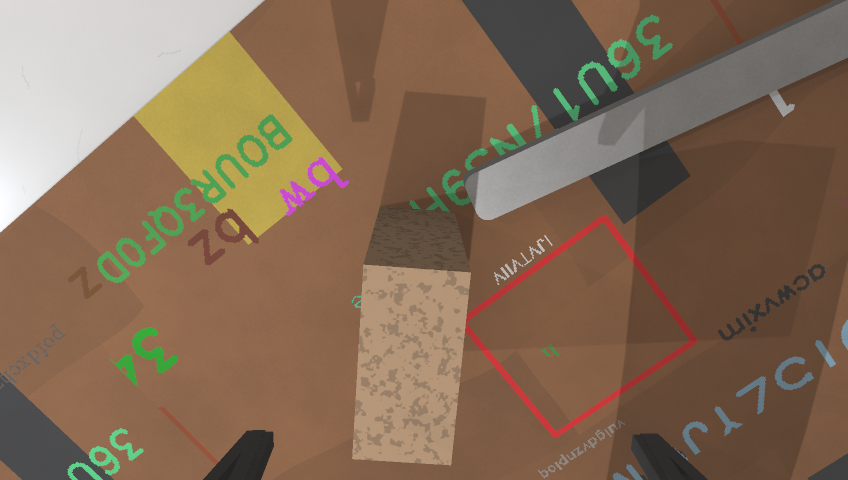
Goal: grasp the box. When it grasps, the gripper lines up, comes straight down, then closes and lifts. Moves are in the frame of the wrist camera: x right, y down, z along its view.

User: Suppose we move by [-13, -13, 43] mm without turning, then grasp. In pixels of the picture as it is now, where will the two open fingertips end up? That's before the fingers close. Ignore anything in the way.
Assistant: [266, 351] and [545, 354]

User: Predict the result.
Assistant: It's held firmly, and lifts cleanly.
